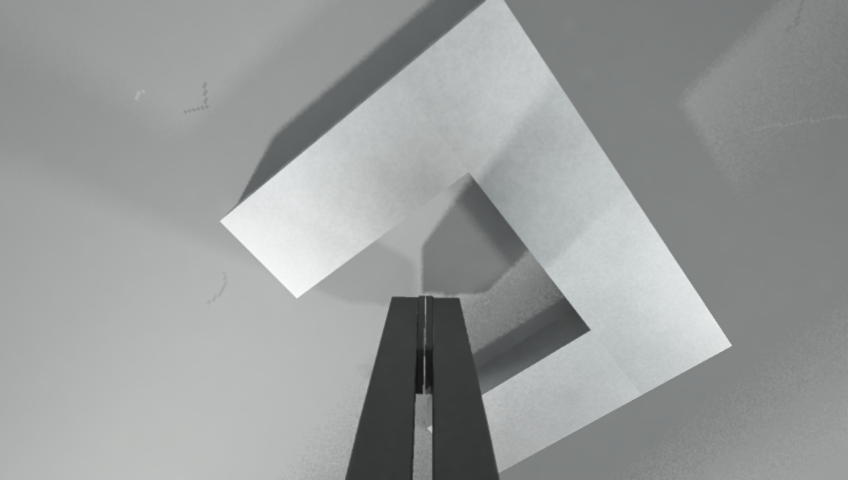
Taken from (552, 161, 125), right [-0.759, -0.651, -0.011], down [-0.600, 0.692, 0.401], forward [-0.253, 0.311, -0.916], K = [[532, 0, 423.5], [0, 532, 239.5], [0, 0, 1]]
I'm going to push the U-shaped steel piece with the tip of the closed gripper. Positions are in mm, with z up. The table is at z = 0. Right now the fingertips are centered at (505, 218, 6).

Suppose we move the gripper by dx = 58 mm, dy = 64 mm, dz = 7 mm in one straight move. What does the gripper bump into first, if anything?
Nothing

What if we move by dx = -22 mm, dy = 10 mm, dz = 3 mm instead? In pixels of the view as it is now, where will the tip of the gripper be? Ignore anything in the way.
(461, 392)

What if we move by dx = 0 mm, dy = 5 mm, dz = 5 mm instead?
(413, 338)

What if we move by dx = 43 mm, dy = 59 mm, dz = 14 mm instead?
(138, 402)
